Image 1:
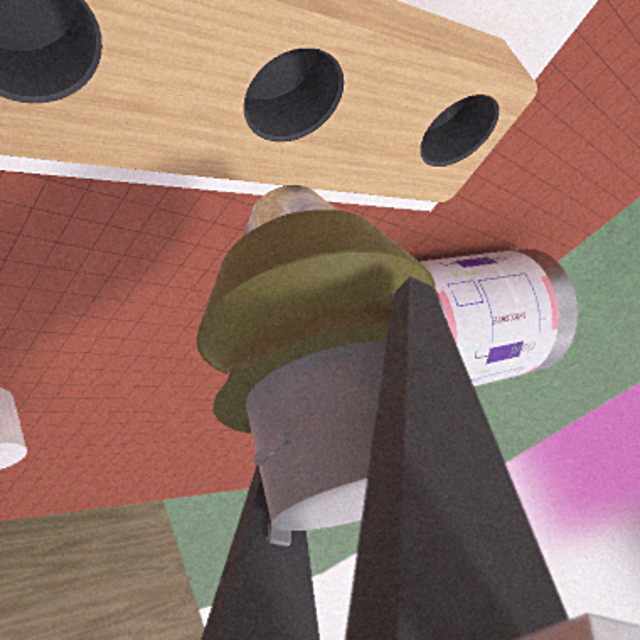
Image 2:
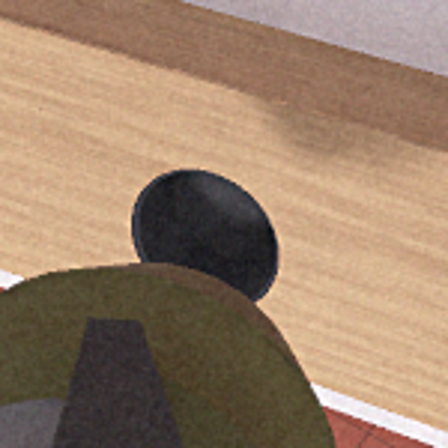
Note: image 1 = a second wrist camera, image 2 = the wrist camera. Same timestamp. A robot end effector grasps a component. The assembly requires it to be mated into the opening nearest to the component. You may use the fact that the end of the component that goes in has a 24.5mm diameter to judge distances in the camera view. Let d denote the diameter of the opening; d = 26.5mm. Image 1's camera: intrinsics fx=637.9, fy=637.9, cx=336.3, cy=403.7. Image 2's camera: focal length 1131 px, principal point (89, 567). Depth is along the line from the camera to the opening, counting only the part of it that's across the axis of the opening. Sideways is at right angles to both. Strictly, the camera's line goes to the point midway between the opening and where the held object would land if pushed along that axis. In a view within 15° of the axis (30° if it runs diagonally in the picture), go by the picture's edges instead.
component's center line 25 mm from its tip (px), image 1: (310, 295)
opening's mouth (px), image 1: (294, 98)
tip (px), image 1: (286, 209)
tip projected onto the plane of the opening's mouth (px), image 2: (274, 219)
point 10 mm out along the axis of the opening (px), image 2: (180, 275)

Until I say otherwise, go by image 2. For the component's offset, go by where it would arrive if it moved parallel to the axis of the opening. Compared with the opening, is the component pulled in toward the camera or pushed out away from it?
Pulled in

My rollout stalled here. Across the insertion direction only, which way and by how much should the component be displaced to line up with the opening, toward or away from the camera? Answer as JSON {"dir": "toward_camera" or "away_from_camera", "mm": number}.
{"dir": "away_from_camera", "mm": 13.0}

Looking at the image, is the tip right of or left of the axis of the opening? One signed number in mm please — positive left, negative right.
-7.4

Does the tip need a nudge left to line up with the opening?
yes
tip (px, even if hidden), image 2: (199, 327)
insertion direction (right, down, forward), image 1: [-0.39, -0.85, 0.35]

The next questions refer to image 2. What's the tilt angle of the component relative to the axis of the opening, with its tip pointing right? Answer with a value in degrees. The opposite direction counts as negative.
-4

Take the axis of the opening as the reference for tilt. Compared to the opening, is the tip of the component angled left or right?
Left.
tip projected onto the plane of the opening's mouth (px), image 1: (242, 120)
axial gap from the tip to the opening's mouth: 31.6 mm

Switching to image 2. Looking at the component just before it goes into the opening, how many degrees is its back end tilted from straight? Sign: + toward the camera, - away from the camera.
+8°

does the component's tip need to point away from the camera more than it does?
no
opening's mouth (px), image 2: (203, 244)
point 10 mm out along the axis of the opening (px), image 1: (308, 124)
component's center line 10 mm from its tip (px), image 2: (180, 363)
